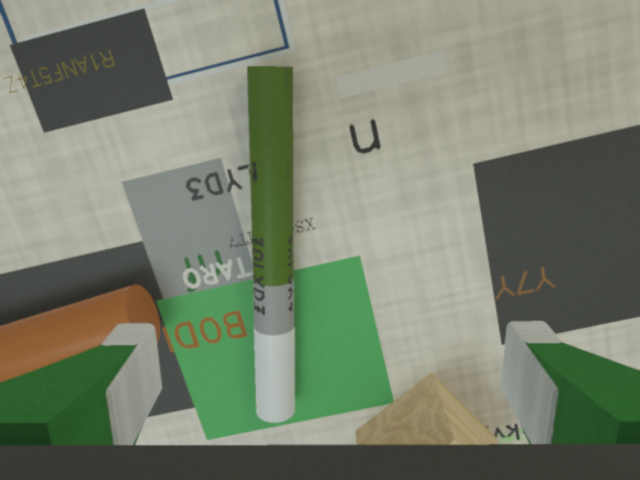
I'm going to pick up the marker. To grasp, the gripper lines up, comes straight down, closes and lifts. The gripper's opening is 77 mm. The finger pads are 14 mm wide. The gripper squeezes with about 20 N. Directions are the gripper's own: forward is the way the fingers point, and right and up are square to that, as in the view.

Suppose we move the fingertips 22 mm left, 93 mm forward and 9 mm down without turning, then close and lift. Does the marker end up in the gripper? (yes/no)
yes
